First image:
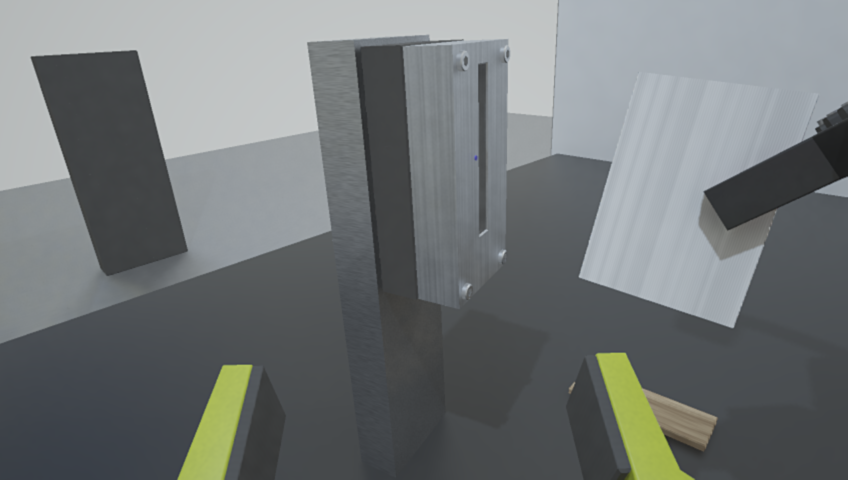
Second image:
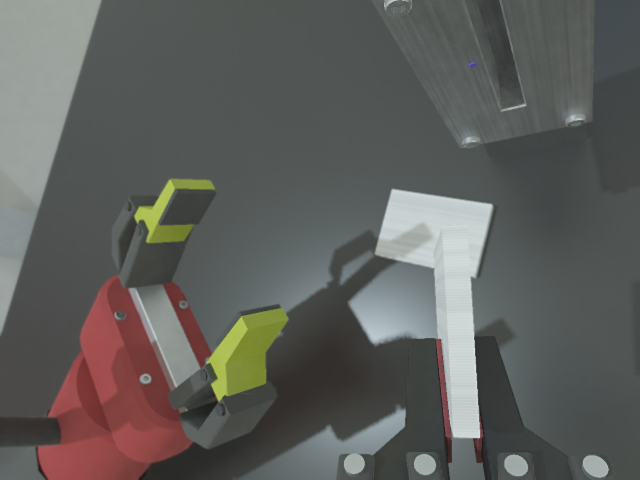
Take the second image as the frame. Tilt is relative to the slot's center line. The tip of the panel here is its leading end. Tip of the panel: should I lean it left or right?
Left.

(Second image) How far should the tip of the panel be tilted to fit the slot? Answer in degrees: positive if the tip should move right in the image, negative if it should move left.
-2°

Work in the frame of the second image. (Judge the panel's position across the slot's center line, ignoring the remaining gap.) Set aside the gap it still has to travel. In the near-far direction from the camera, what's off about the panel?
It's too far from the camera.

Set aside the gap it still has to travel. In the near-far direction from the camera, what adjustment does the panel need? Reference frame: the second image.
Move it nearer the camera.

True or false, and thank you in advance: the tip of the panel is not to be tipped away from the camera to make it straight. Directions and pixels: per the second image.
False

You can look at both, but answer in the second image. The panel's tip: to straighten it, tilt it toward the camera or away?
Away, by 7°.

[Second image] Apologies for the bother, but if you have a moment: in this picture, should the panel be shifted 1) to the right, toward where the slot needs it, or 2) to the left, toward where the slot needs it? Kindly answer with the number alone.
1

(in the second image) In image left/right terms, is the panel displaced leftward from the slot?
Yes
